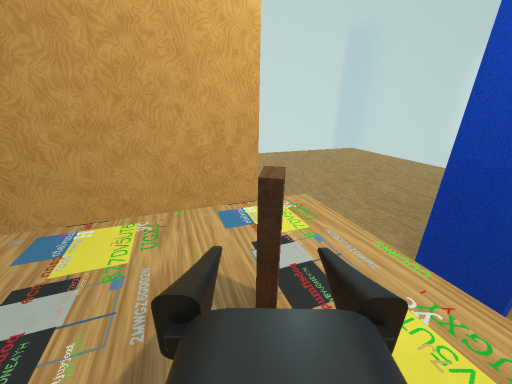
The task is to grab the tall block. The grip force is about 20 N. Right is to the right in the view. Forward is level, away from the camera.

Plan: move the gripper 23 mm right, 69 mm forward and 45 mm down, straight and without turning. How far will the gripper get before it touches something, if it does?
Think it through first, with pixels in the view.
Path of the gripper's tip: (269, 249) to (286, 246)
Height above the table: 74 mm to 29 mm
After 71 mm, the body of the gripper hits the tall block at (277, 287).
Answer: About 71 mm

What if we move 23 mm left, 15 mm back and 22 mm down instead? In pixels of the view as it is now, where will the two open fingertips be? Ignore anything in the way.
(181, 293) and (281, 295)

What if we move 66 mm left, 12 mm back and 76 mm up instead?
(65, 121) and (198, 123)

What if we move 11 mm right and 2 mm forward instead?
(239, 247) and (333, 248)

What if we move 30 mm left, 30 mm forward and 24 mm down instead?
(190, 250) and (266, 251)

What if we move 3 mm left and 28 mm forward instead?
(223, 226) and (303, 227)

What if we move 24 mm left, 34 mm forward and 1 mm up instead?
(197, 220) and (275, 221)

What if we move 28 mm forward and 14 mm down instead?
(228, 242) and (305, 243)

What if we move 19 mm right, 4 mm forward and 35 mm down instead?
(251, 287) and (336, 288)
